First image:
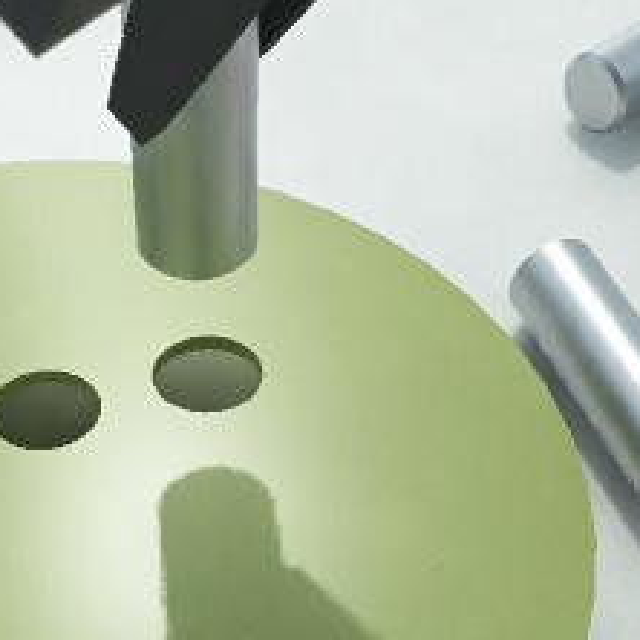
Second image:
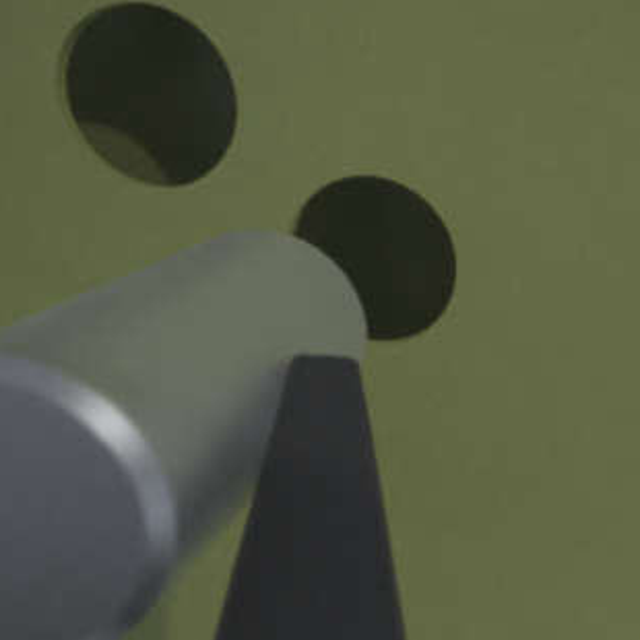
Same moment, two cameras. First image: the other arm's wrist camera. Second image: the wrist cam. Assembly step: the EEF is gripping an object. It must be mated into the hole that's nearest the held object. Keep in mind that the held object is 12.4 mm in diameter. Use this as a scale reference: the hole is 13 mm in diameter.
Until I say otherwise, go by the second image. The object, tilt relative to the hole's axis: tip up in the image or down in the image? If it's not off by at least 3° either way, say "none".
none
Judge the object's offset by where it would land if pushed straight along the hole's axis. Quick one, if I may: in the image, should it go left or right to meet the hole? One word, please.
right
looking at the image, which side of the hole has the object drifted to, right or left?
left
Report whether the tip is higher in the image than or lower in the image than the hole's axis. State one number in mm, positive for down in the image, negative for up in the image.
+1.3
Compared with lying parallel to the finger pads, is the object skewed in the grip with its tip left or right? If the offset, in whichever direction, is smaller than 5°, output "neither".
neither
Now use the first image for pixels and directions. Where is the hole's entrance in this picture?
(207, 373)
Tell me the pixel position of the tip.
(197, 246)
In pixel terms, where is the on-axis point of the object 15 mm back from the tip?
(193, 117)
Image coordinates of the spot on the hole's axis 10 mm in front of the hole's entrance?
(205, 305)
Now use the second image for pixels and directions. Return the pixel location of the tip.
(270, 327)
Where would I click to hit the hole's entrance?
(372, 262)
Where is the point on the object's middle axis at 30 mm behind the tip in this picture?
(101, 447)
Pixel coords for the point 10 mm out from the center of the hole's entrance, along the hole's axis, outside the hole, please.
(345, 282)
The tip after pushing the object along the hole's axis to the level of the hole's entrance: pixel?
(337, 279)
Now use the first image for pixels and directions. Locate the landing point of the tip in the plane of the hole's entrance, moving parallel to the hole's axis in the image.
(202, 392)
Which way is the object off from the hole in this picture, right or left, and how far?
Left, 0.6 mm
